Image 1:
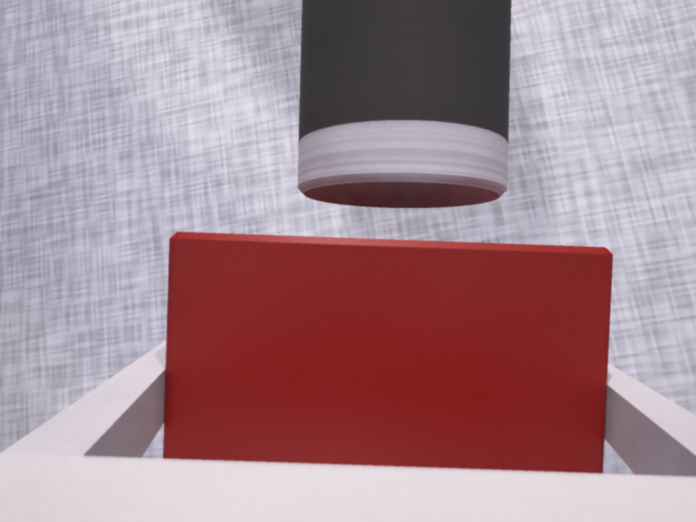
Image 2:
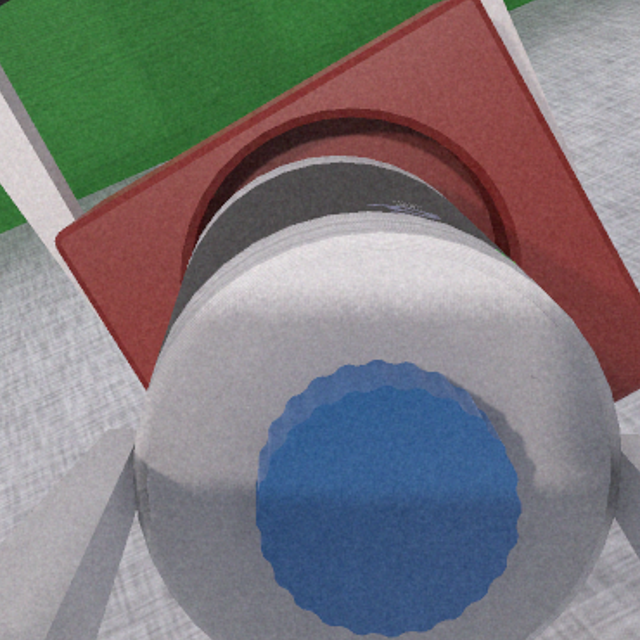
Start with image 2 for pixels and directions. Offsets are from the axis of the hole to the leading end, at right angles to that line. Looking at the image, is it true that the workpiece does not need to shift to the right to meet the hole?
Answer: No
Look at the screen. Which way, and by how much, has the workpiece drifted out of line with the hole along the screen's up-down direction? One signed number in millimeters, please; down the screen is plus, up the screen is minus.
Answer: +3.4 mm
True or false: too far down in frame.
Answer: True
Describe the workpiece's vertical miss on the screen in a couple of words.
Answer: Too far down
